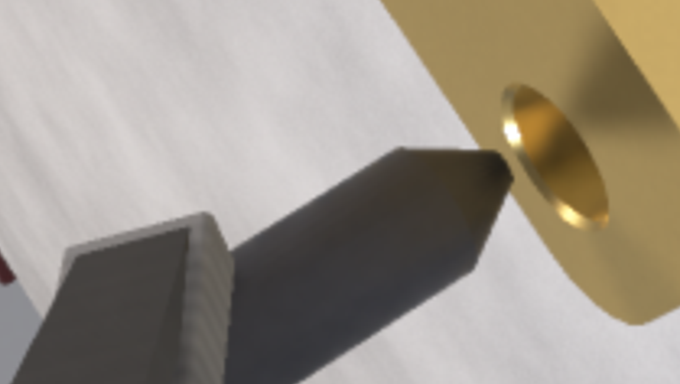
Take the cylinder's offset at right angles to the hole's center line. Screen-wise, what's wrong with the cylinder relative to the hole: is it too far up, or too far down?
It's too far up on the screen.
